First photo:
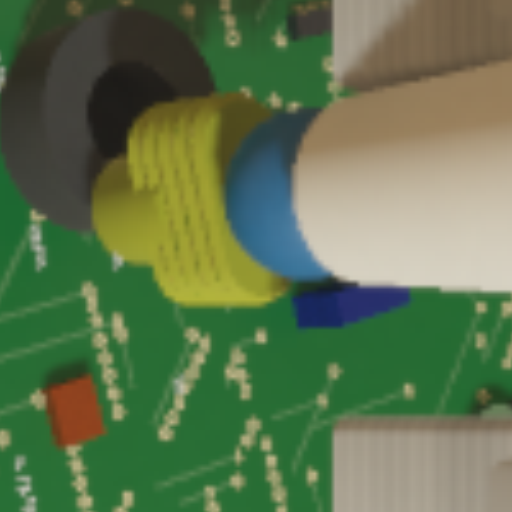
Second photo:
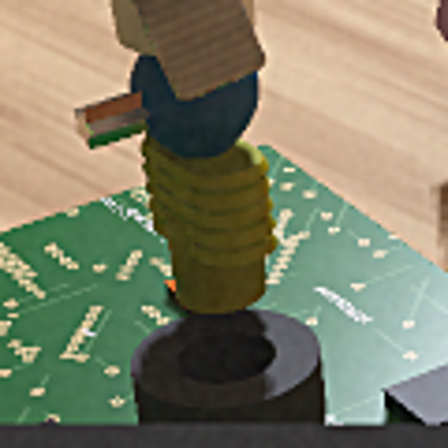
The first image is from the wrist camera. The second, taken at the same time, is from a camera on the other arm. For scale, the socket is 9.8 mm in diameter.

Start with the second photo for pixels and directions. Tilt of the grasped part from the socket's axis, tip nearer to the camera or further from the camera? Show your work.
If it were straight, the grasped part would be seen about 60° from end-on
It's seen about 63° from end-on
Its rear end leans 63 - 60 = 3° further from the camera, so its tip points nearer to the camera
Answer: nearer
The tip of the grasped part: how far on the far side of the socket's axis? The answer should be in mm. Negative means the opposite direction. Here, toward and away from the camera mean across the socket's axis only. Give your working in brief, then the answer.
The second photo: tip at (221, 293), socket at (225, 356)
The first photo: tip at (134, 208), socket at (135, 116)
Let g be the gap along the axis, d the offset away from the second photo's camera, and s the offset to the right in the second photo
s ≈ 0.4 mm
In the second photo it looks 6.4 mm out along the axis: 0.85 g + 0.52 d = 6.4
In the first photo it looks 7.4 mm across the axis (down is positive): 0.9 d - 0.44 s = 7.4
Solving: g = 2.4 mm, d = 8.4 mm
Answer: 8.4
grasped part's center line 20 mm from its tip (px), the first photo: (287, 195)
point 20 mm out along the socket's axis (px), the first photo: (285, 79)
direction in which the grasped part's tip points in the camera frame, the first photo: [-0.53, -0.05, 0.85]
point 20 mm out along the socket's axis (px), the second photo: (203, 177)
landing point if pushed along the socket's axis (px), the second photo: (224, 313)
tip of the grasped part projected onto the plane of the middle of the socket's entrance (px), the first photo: (118, 210)
